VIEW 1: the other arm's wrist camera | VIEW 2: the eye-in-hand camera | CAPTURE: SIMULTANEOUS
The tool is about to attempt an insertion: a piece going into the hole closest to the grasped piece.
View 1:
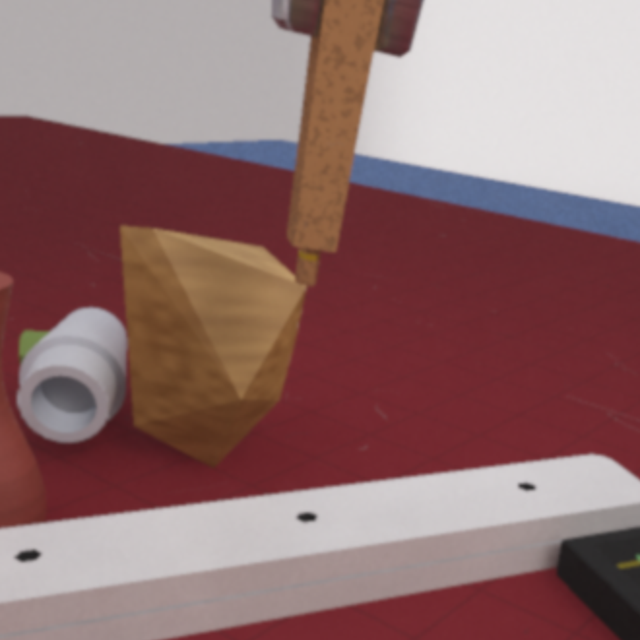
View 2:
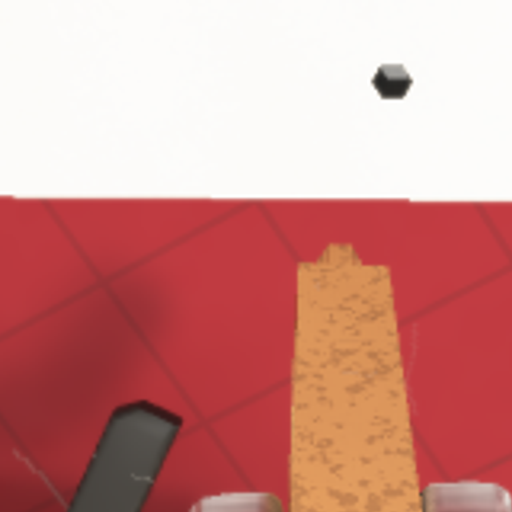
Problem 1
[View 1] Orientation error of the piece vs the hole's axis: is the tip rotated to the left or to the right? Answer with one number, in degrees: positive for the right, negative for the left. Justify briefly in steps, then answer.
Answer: Tip at (305, 283)
30 mm back along its center line: (334, 90)
If it were straight, that would be at (307, 85)
The difference has a component of 27.3 px to the right
At about 6.72 px/mm, that's 27.3 / 6.72 = 4.1 mm
Its tail end leans asin(4.1 / 30) = 8° that way, so its tip points to the left
So: -8

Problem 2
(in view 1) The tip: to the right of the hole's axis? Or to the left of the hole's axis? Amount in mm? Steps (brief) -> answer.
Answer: Tip at (305, 283), hole at (306, 517)
Gap along the axis ≈ 43.9 mm
Pushed straight in, it lands at (302, 514)
Its miss has a component of 4.8 px to the left
Scale that way ≈ 5.41 px/mm
Offset = 4.8 / 5.41 = 0.9 mm
So: Left, 0.9 mm
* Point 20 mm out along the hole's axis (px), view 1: (308, 418)
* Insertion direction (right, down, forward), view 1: [-0.09, 0.89, 0.44]
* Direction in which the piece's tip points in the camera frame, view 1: [-0.22, 0.88, 0.43]
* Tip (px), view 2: (339, 260)
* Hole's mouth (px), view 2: (392, 81)
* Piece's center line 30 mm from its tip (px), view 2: (349, 471)
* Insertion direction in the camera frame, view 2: [0.09, -0.41, 0.91]
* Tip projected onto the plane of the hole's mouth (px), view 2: (386, 71)
